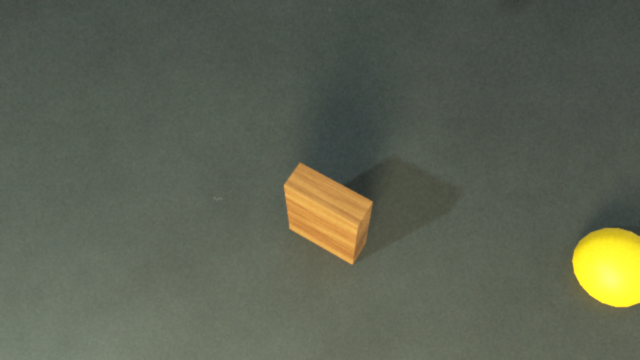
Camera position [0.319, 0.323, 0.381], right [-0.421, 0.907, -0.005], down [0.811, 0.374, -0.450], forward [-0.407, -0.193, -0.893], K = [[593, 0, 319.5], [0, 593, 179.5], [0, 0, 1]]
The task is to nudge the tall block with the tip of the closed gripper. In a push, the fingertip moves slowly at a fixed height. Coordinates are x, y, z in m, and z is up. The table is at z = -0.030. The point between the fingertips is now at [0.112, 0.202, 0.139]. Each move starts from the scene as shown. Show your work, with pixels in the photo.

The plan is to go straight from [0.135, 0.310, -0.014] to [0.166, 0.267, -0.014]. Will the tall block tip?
Center of mass: [327, 216]
Path: [413, 212] to [341, 225]
The push is 0.016 m up, and the edge of the base is 0.011 m past the center of mass.
Tipping takes table friction over about 0.7, and most tables have less.
Answer: No

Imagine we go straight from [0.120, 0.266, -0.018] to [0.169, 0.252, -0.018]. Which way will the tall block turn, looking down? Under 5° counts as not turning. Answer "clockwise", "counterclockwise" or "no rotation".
Center of mass: [327, 216]
Path: [365, 176] to [321, 224]
Looking along the push, its line passes 0.006 m right of the center of mass.
Pushing on the right turns it counterclockwise.
Answer: counterclockwise
